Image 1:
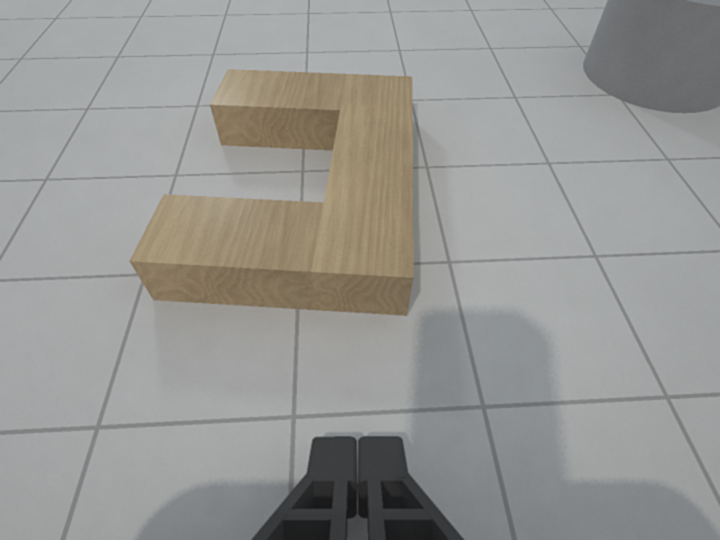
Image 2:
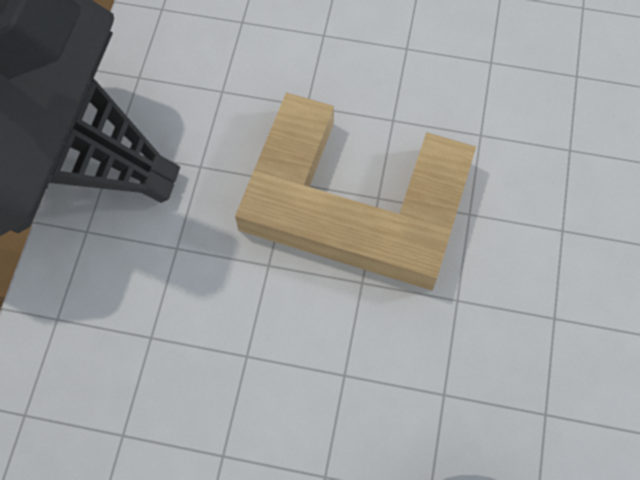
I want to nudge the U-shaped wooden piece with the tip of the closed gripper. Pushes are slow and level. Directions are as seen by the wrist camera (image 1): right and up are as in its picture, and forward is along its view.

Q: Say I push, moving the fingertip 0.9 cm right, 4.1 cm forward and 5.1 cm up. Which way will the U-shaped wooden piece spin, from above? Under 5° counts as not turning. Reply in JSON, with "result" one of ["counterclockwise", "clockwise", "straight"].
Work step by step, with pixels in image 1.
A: The push goes from [357, 454] to [385, 246].
In image 1, it goes mostly up.
The center of mass is at [319, 172]. Projected to the push's height, it's at [320, 182].
The push's line passes right of the center of mass.
Pushing up, right of the center of mass, turns it counterclockwise.
Answer: {"result": "counterclockwise"}

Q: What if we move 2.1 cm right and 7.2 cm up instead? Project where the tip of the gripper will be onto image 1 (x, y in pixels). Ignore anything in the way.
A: [445, 146]

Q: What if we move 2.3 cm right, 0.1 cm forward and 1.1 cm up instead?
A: [455, 404]
